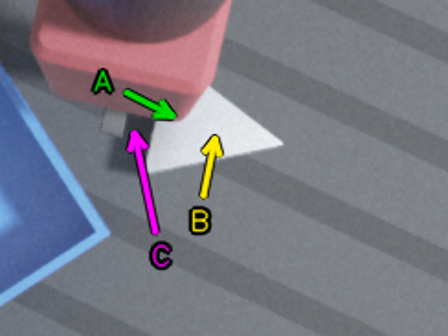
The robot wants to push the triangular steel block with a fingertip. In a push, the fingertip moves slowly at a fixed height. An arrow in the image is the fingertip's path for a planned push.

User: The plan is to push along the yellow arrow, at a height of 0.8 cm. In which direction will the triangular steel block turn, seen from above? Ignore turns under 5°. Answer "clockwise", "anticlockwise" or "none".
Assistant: anticlockwise
